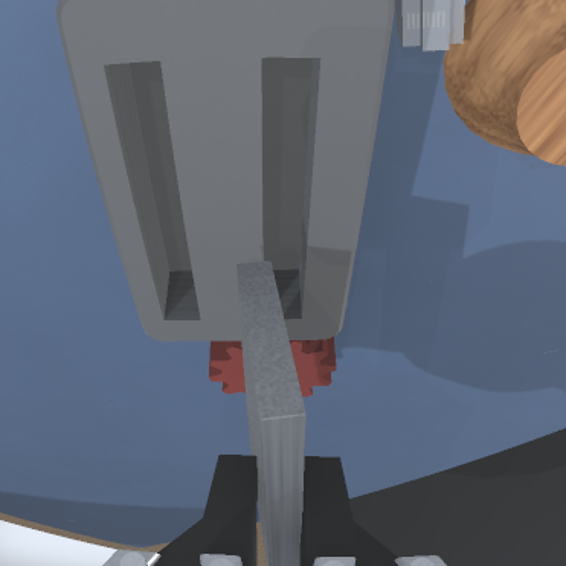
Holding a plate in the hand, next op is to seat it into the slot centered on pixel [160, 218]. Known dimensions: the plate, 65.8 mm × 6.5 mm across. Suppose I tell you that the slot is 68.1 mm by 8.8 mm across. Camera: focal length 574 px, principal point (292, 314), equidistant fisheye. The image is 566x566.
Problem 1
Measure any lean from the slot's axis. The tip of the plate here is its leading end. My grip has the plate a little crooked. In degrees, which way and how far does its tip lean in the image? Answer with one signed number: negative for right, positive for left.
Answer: 5.3°
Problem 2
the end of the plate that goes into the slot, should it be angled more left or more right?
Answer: right
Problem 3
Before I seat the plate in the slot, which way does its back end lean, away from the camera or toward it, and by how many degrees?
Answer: Toward the camera, by 15.2 degrees.
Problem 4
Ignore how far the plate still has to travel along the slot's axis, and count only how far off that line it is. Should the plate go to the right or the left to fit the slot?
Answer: It should go to the left.
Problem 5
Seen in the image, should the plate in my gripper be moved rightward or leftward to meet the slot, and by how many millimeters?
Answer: Leftward, 22 mm
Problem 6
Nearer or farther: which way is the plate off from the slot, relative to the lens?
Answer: Farther
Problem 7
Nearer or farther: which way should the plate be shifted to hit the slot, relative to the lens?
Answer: Nearer
